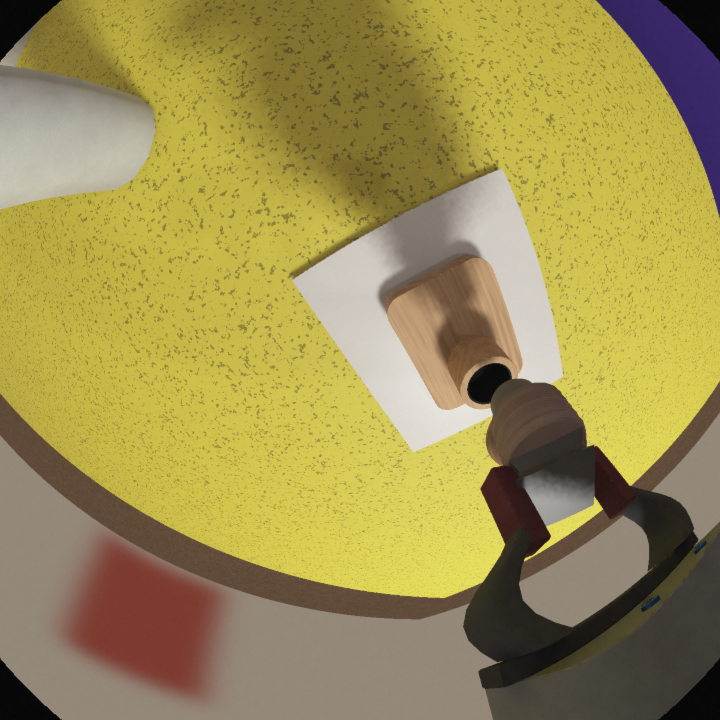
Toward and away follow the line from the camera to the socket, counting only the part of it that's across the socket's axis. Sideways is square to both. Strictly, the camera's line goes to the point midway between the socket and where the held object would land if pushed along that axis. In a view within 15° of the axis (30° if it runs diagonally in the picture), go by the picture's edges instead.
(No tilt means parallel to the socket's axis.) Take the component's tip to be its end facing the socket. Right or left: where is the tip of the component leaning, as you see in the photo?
right
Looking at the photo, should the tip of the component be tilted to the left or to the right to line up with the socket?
To the left.
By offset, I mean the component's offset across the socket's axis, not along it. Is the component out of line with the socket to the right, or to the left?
right
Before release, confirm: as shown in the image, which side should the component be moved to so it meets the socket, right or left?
Left
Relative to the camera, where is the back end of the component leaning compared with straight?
Toward the camera
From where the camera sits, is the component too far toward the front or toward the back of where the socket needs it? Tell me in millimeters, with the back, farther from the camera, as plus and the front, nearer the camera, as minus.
-5.8 mm
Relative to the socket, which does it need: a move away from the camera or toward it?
away
